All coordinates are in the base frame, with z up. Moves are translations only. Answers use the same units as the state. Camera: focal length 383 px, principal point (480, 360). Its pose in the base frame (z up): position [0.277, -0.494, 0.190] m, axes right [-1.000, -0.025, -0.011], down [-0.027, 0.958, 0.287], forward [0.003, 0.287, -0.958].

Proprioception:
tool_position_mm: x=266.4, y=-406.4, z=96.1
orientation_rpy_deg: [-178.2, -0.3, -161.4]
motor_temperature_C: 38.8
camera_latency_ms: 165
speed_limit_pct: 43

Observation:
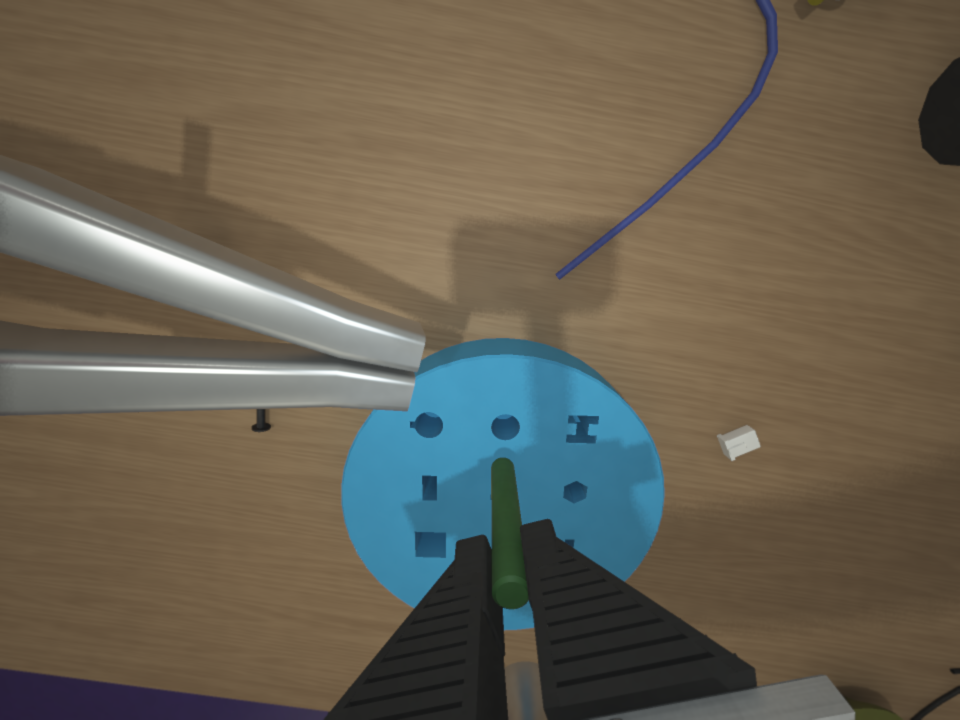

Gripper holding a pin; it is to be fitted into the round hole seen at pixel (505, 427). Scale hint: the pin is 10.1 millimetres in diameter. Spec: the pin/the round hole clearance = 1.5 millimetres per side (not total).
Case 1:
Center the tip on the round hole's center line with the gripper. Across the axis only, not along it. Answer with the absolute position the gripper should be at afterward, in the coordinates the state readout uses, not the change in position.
x=265.1, y=-419.5, z=96.1
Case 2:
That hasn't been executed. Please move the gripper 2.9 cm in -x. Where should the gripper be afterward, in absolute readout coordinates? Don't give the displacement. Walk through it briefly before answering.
Now at x=266.4, y=-406.4, z=96.1
Move by x=-29.0, y=0.0, z=0.0
x: 266.4 - 29.0 = 237.4
y: -406.4 + 0.0 = -406.4
z: 96.1 + 0.0 = 96.1
Answer: x=237.4, y=-406.4, z=96.1
